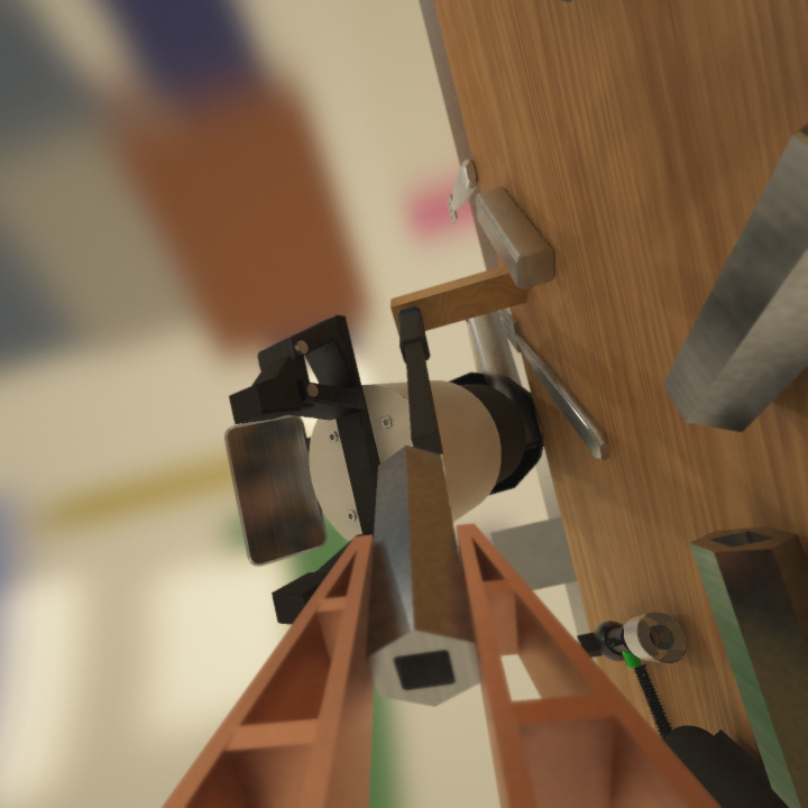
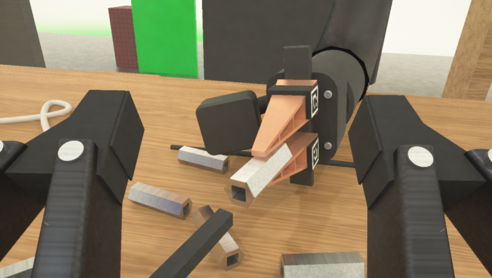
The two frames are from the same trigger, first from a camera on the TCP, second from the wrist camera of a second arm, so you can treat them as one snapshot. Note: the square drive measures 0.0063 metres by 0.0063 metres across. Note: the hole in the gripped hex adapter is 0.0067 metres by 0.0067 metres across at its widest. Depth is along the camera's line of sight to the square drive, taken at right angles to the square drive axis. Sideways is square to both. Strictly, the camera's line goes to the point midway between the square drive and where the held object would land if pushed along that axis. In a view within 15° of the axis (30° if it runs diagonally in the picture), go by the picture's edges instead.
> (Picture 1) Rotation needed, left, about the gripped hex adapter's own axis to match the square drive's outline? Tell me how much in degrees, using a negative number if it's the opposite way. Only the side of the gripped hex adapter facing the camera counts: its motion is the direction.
5
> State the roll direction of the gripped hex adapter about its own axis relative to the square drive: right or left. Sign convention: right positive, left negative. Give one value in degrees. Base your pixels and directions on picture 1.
5
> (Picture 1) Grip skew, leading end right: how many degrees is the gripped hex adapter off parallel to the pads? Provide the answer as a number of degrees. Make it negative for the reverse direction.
-1
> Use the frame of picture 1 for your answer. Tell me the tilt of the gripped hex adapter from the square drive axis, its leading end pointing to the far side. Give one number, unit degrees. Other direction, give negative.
0
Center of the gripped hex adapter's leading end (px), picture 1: [412, 474]
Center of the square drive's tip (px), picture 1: [427, 445]
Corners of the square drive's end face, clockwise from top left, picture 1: [410, 437], [437, 431], [443, 453], [417, 460]
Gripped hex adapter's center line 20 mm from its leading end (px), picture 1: [417, 544]
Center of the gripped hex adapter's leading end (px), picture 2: [238, 193]
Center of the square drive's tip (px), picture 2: [225, 216]
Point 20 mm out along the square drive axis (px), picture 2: [250, 191]
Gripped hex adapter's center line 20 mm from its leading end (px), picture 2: [260, 171]
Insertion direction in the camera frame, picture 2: [-0.48, 0.38, -0.79]
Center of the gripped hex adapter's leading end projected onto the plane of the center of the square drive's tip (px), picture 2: [223, 208]
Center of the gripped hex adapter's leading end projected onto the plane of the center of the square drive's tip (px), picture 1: [411, 446]
